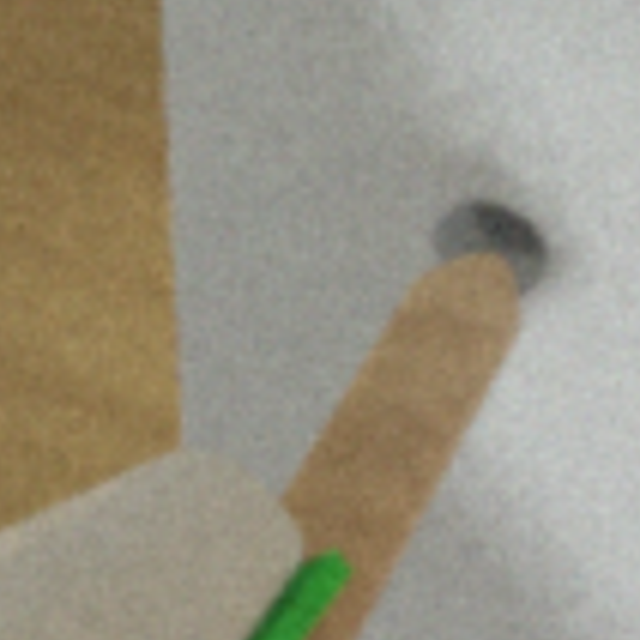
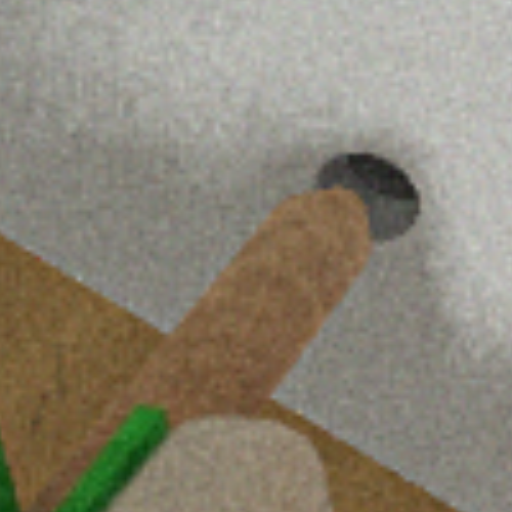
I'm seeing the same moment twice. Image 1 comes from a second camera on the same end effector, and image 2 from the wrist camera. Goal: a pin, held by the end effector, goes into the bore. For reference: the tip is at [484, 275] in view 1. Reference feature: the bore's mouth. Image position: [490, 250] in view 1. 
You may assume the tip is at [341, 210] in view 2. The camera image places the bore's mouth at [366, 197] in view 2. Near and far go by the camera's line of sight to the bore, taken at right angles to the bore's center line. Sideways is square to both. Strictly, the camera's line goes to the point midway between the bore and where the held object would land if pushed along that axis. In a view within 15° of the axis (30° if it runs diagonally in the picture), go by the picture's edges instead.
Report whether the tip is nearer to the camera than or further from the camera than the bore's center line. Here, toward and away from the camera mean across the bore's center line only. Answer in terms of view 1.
nearer

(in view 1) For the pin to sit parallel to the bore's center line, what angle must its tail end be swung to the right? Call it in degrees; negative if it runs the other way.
-5
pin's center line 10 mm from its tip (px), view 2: [242, 337]
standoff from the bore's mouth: 2.4 mm
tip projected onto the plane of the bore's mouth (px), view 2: [364, 178]
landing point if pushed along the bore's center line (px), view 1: [510, 242]

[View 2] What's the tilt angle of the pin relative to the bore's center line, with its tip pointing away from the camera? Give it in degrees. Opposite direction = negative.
6

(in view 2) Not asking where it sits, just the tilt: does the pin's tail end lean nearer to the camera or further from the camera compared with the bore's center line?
nearer

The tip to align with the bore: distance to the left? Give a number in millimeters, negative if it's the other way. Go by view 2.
-0.5
